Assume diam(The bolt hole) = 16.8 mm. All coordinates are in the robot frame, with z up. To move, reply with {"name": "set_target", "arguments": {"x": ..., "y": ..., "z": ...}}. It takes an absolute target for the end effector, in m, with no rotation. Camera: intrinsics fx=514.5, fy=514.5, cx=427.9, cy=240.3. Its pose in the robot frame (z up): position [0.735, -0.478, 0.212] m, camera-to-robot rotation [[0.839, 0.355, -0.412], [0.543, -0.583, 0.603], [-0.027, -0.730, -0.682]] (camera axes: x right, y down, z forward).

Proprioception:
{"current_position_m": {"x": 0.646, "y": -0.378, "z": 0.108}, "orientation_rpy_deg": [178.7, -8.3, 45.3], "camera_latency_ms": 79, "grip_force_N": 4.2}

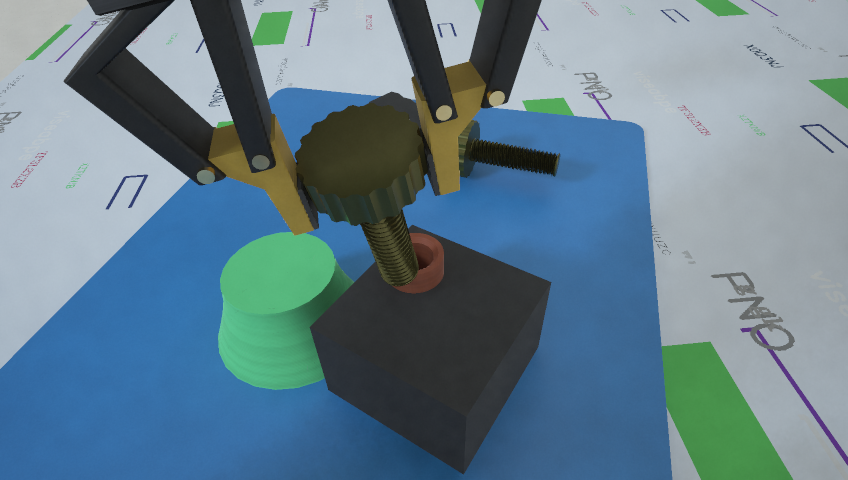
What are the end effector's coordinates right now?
{"x": 0.646, "y": -0.378, "z": 0.108}
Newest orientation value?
[178.7, -8.3, 45.3]
